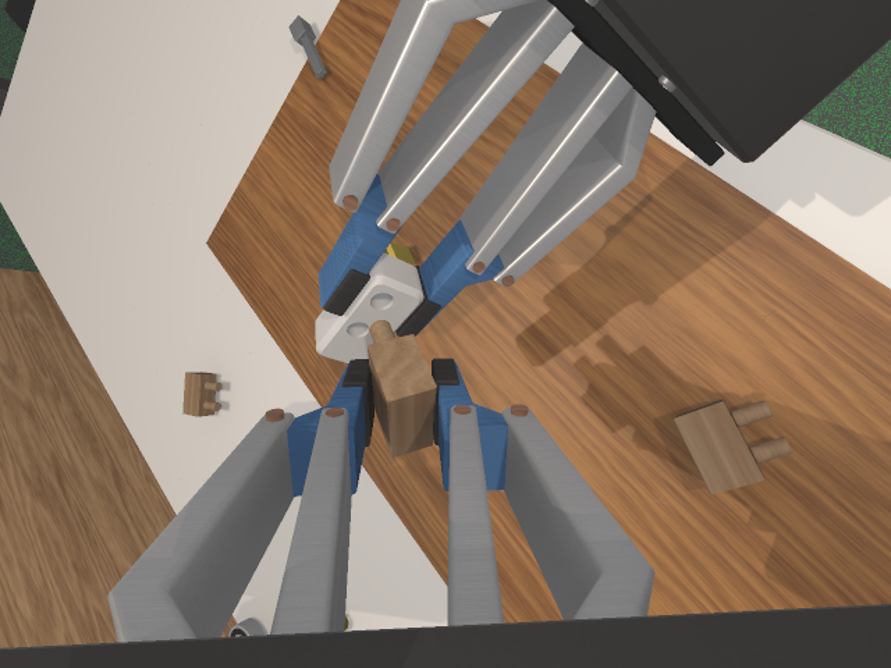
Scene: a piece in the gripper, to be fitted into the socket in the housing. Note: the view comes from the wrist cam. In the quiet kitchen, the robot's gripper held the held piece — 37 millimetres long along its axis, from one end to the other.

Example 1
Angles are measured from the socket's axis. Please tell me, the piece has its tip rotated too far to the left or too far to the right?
Too far to the left.
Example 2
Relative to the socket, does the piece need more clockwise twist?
Yes.
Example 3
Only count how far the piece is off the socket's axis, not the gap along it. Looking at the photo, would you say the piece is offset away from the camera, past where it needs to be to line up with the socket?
Yes
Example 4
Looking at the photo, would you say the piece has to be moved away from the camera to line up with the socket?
No
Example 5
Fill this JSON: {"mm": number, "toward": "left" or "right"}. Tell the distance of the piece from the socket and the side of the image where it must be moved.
{"mm": 2.5, "toward": "left"}
